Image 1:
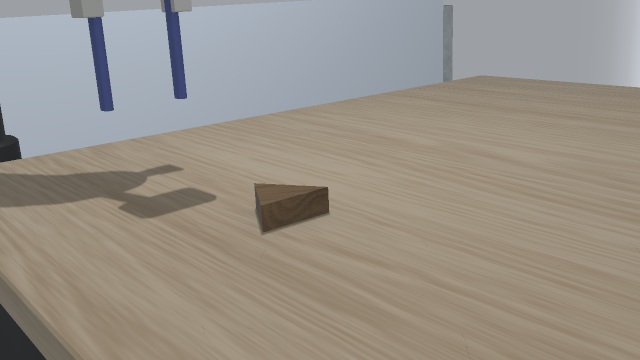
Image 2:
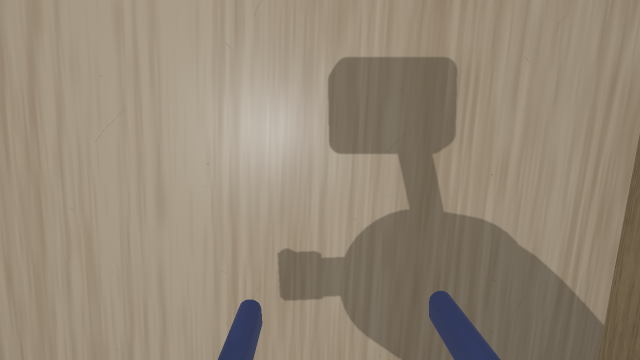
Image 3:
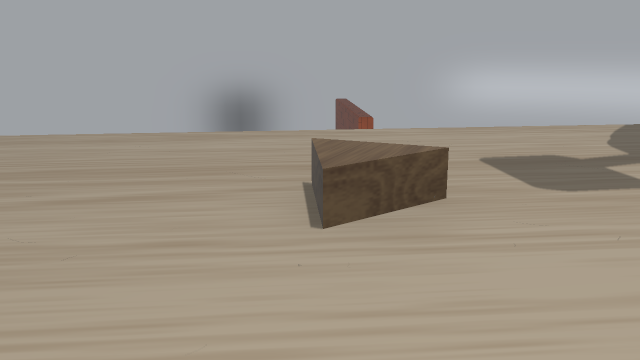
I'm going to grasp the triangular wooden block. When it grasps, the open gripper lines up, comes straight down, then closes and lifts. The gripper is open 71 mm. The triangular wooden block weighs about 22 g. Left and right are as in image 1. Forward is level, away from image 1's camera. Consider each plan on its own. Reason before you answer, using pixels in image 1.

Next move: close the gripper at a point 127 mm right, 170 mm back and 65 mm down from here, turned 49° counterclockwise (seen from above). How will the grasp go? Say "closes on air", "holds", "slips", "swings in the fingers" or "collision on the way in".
Open fingertips: (267, 204) and (264, 235)
Their height above the table: 9 mm
Way in: a finger hits the triangular wooden block at (269, 189).
Answer: collision on the way in

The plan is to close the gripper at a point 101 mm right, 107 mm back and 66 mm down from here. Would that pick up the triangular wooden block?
Open fingertips: (206, 206) and (273, 186)
Their height above the table: 8 mm
Way in: clear.
Between the pads: nothing. They close 7 mm to the side of it.
Answer: No

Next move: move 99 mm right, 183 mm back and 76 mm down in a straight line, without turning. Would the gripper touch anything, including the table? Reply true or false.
Path of the gripper's tip: (145, 103) to (227, 239)
Height above the table: 74 mm to -2 mm
After 176 mm, a finger hits the triangular wooden block at (254, 184).
Answer: true
